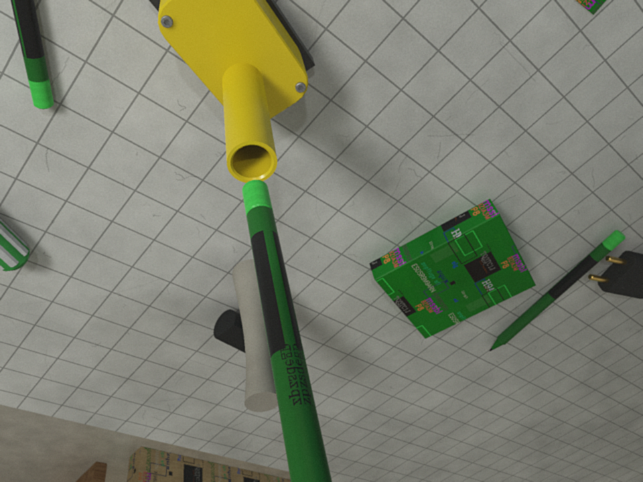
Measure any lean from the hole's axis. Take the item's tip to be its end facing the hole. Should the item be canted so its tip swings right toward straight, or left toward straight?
Right
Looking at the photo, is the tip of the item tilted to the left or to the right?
To the left.
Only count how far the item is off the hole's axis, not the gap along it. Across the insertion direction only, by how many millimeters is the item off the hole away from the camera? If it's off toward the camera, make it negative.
+3.6 mm
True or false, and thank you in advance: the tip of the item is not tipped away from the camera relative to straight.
True
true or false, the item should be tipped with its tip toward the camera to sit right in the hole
false
